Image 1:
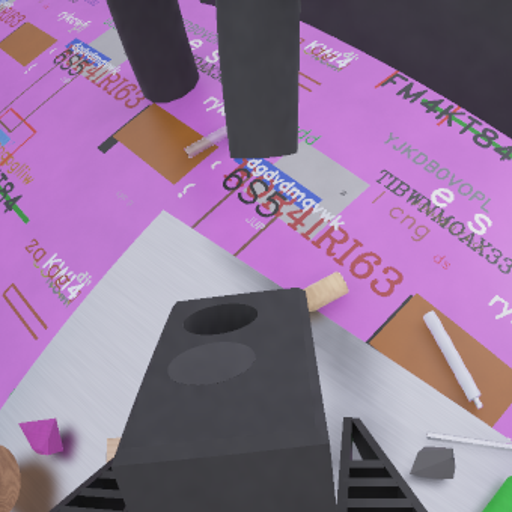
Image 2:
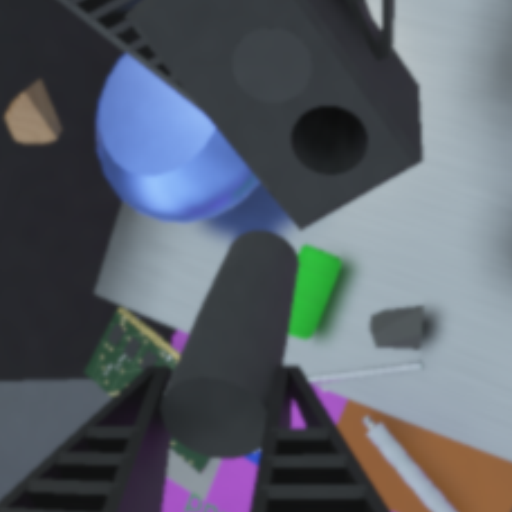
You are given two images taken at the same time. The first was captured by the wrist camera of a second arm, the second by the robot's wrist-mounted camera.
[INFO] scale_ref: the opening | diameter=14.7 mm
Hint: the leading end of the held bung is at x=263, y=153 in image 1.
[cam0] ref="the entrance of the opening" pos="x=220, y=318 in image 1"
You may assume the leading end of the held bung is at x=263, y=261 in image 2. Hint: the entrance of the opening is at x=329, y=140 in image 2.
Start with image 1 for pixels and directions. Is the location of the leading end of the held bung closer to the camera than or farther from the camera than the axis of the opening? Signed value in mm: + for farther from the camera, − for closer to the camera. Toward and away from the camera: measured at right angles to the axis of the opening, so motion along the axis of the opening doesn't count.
0.3
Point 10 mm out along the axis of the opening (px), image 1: x=212, y=269
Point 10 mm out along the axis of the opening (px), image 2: x=325, y=164
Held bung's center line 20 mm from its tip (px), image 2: x=239, y=338
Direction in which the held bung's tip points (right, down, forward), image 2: [0.05, -0.59, 0.81]
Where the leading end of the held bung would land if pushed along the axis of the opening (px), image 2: x=284, y=175
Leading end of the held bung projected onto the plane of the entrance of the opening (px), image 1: x=279, y=308
